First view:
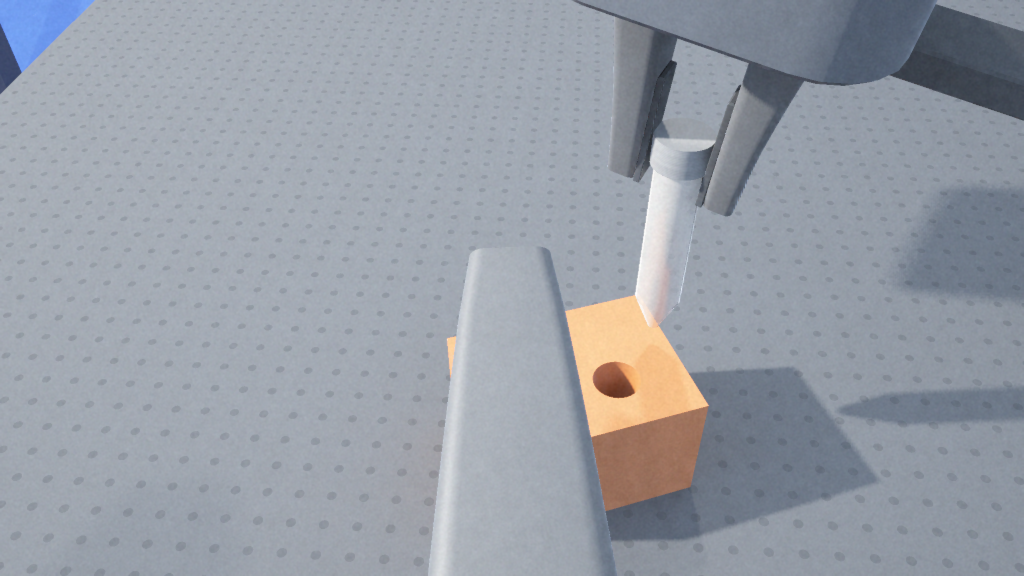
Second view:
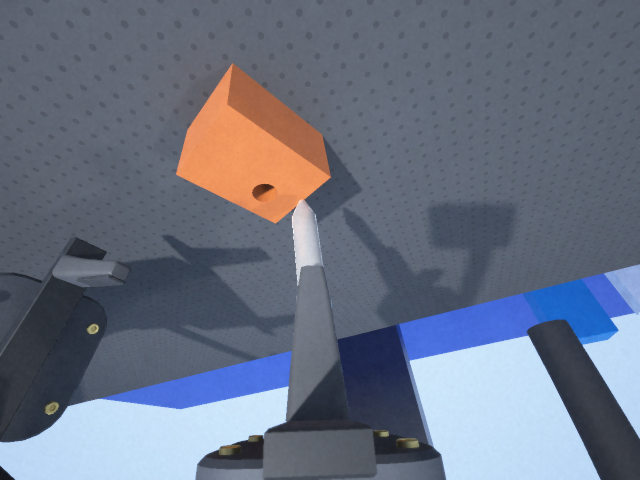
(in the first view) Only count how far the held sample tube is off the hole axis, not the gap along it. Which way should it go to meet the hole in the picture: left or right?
Left

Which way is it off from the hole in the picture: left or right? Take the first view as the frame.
Right

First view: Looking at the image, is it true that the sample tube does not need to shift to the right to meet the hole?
Yes

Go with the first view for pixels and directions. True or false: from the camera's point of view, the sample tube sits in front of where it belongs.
False
